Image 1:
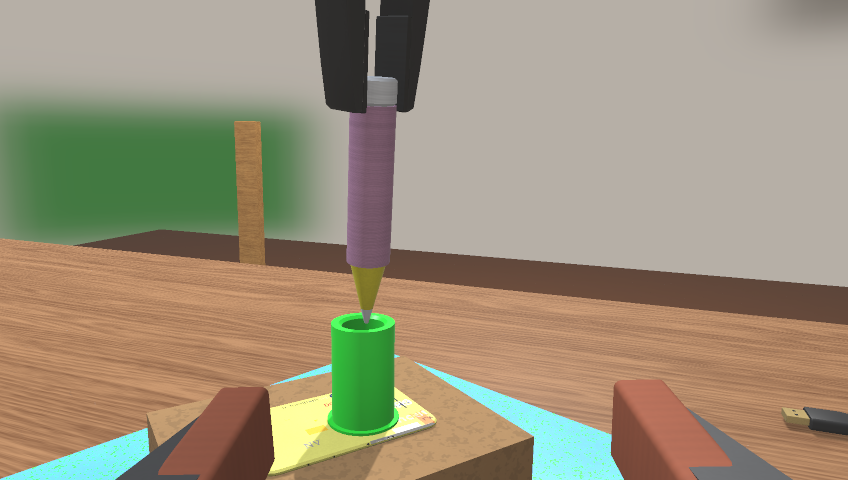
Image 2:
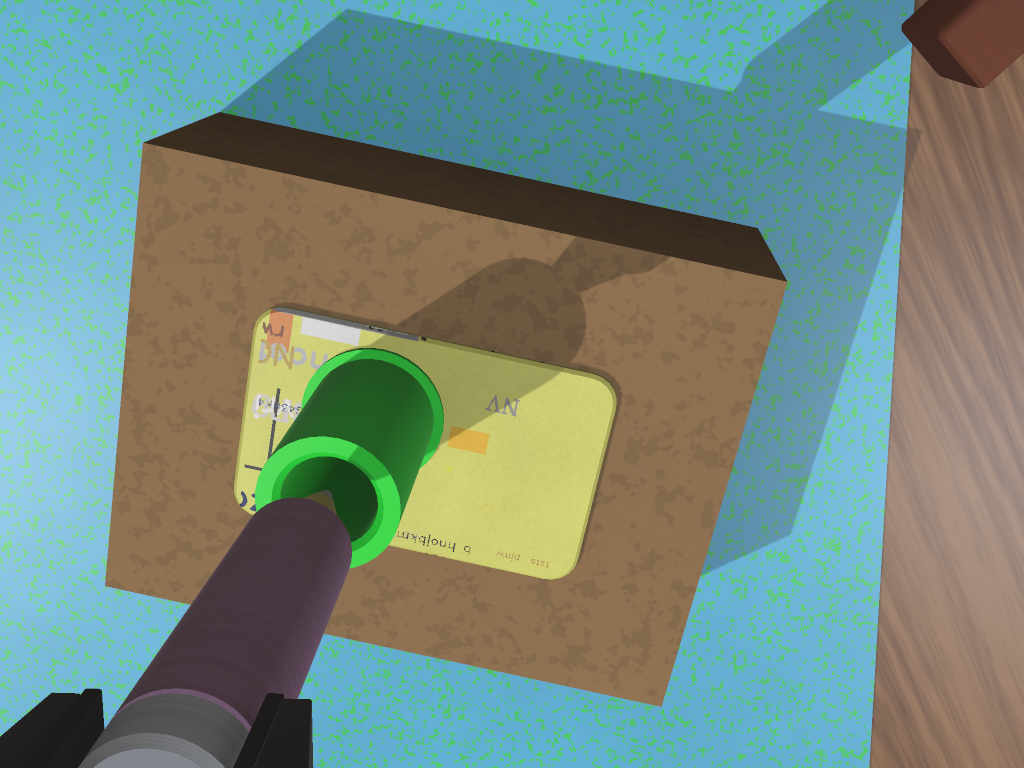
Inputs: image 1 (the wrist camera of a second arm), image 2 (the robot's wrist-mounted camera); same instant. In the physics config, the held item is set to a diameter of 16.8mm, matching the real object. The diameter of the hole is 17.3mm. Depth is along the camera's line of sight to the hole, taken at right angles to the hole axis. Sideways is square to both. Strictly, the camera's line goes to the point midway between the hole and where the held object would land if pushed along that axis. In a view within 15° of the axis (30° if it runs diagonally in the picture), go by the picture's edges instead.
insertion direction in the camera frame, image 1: [-0.02, 0.98, 0.17]
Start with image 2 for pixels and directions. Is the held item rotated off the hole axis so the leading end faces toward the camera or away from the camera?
away
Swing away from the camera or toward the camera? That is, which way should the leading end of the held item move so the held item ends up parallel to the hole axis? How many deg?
toward, 8 deg
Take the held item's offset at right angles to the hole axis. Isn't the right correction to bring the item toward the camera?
No
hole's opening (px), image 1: x=363, y=322
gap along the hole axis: 0.3 mm
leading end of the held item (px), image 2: x=326, y=494
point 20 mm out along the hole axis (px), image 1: x=363, y=273
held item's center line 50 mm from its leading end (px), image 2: x=261, y=616
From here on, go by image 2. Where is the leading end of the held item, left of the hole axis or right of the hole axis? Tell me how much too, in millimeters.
left, 1.0 mm
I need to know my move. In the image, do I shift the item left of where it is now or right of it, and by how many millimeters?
Right of it, 1.0 mm
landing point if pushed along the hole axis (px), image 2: x=326, y=493
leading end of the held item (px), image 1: x=366, y=322
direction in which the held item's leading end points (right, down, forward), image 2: [0.01, -0.22, 0.97]
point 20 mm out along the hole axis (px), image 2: x=298, y=560
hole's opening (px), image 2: x=327, y=504
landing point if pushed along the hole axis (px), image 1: x=366, y=323
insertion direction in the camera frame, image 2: [0.08, -0.34, 0.94]
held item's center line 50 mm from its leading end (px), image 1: x=370, y=201
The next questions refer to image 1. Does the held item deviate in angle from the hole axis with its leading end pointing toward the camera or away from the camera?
away
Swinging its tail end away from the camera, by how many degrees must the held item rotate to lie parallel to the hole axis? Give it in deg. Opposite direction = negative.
8
